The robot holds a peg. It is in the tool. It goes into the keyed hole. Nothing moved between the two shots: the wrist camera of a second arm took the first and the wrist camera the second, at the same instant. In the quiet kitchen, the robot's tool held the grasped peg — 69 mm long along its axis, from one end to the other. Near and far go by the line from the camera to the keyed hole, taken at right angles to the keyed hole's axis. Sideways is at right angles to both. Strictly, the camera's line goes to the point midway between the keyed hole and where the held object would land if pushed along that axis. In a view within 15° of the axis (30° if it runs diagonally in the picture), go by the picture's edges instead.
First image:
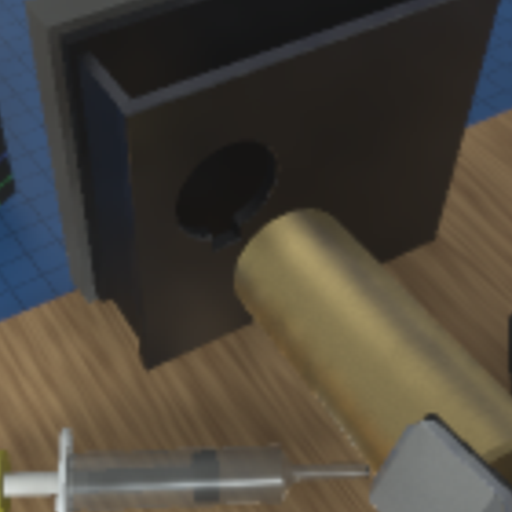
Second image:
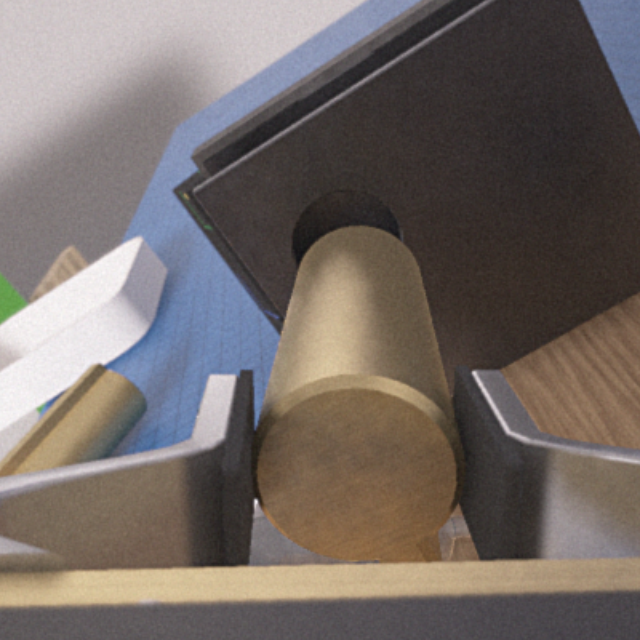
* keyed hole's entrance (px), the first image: (227, 191)
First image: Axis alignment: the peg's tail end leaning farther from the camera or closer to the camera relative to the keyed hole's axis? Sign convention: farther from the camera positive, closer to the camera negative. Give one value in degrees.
-8
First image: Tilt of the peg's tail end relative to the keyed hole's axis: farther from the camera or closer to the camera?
closer
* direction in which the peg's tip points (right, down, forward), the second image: [0.06, -0.30, 0.95]
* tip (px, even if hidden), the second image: (358, 284)
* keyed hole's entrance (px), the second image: (347, 244)
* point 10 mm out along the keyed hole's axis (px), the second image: (351, 259)
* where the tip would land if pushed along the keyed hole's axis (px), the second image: (347, 244)
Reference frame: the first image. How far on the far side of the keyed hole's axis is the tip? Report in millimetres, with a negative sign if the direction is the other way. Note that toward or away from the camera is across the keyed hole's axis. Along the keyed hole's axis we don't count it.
0.1
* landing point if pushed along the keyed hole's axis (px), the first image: (228, 191)
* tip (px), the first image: (286, 258)
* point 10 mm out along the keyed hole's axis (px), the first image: (251, 218)
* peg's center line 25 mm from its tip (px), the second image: (358, 331)
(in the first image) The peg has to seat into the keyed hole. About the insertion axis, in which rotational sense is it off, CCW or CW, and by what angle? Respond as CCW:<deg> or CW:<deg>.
CW:4
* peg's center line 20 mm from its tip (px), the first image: (336, 315)
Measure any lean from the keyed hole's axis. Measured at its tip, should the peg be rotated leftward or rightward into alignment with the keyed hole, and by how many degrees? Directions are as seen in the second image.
Leftward, 6°
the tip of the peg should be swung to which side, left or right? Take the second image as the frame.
left
